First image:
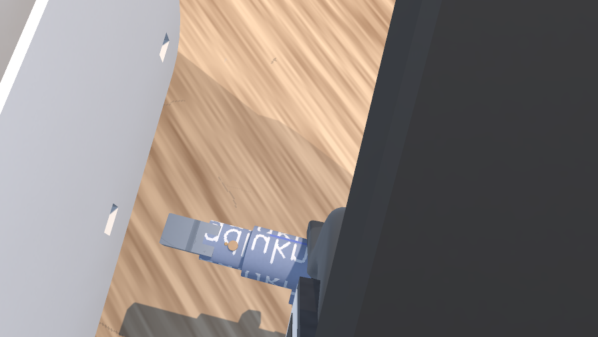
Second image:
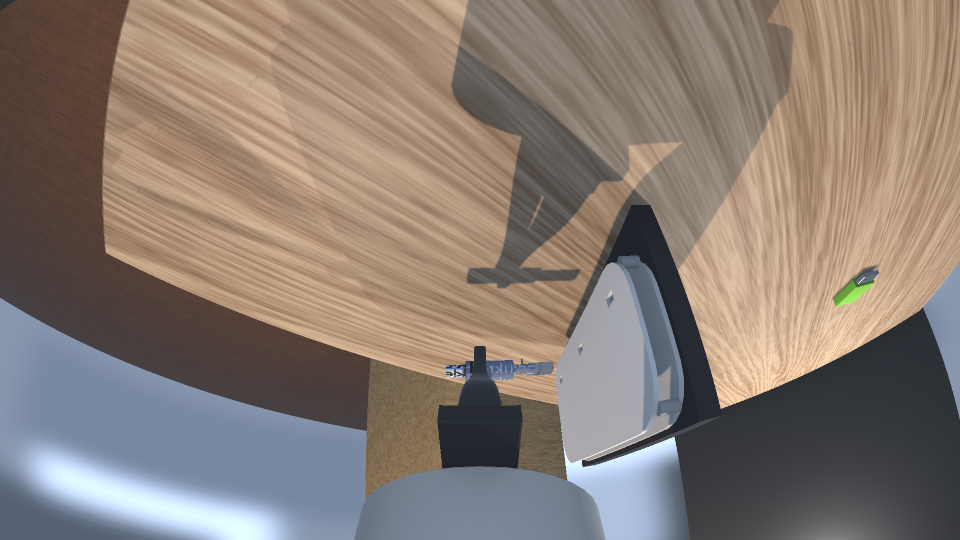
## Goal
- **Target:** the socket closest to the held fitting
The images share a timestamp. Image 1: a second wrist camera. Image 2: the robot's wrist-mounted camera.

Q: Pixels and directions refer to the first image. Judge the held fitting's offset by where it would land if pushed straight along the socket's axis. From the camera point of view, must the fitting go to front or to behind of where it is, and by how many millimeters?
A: To behind, 9.6 mm

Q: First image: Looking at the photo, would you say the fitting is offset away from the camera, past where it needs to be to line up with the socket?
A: No

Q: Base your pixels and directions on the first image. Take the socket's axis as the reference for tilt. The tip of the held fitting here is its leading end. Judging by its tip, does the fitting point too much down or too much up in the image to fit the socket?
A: up

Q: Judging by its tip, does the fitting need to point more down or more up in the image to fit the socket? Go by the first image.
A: down
